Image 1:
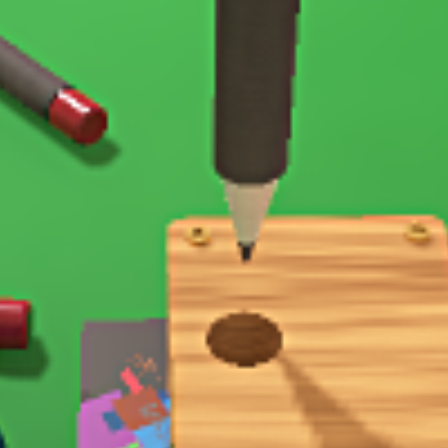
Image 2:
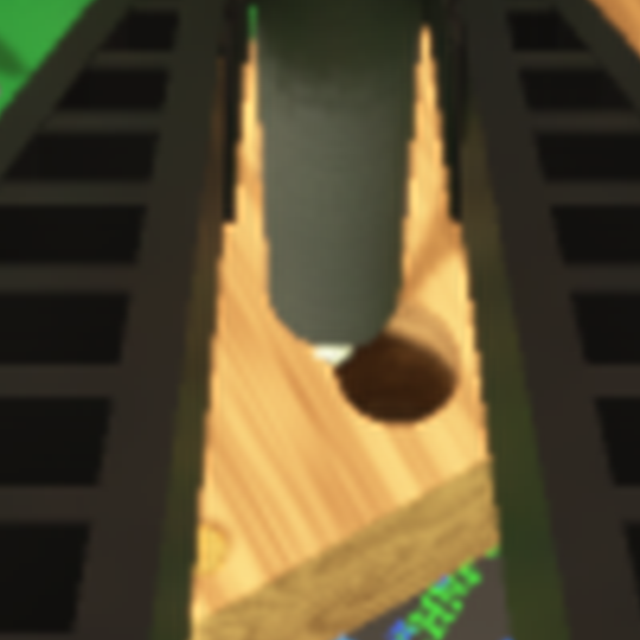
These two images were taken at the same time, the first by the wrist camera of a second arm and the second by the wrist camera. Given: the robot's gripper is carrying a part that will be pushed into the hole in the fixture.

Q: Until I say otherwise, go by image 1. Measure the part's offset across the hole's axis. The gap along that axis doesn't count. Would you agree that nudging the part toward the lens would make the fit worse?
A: No
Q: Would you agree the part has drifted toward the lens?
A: No
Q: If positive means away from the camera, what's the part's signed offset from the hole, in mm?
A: +7.4 mm
